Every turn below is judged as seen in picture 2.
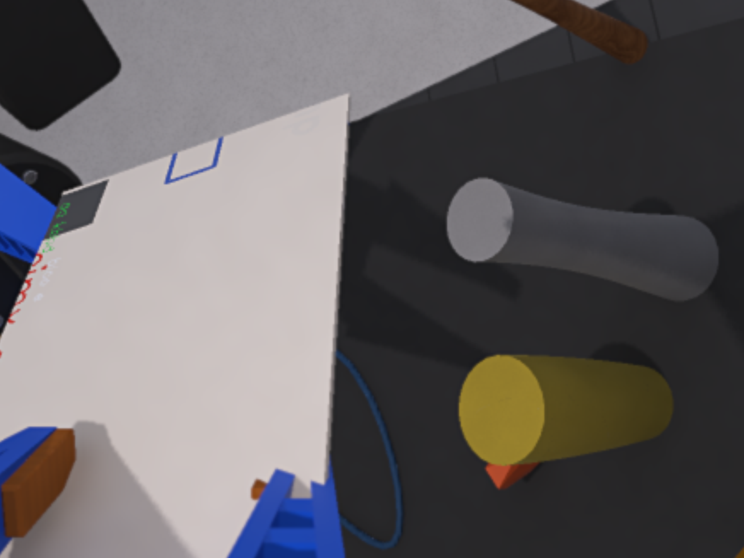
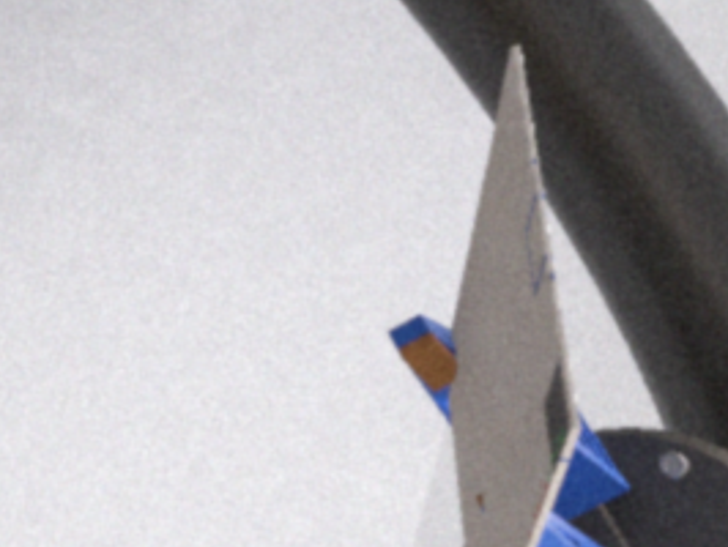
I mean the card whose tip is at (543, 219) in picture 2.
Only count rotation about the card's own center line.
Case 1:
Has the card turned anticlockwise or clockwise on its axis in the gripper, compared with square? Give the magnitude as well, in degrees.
20 deg clockwise
